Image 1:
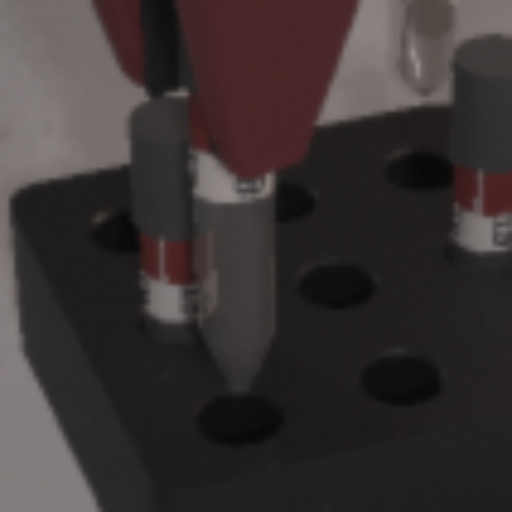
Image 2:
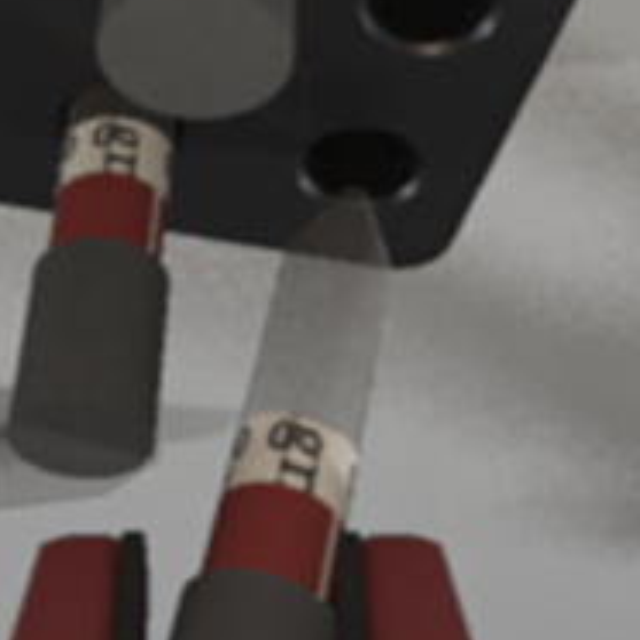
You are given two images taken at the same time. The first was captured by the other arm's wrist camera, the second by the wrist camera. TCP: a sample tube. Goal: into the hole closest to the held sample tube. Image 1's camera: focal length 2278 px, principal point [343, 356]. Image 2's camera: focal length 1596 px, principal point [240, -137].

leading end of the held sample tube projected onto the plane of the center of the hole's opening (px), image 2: [353, 164]
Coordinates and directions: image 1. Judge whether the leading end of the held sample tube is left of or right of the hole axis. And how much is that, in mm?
right, 0.2 mm
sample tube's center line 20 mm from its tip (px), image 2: [312, 381]
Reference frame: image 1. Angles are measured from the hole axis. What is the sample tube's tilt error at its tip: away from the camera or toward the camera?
The tip is off by 11° toward the camera.
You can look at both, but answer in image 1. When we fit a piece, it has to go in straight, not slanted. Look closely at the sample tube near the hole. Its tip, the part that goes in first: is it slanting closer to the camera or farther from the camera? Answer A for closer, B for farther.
A
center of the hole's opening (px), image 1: [238, 415]
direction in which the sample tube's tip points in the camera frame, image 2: [0.22, -0.56, 0.80]
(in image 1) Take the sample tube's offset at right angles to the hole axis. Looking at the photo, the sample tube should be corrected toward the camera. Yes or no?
Yes
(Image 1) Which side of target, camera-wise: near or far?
Far.
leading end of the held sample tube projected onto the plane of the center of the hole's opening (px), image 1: [240, 411]
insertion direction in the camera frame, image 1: [-0.01, 0.80, 0.61]
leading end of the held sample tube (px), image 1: [240, 388]
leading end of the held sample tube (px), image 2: [353, 196]
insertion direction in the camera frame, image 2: [0.04, -0.65, 0.76]
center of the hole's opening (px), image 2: [360, 169]
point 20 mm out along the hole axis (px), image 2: [363, 365]
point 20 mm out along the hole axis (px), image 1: [236, 283]
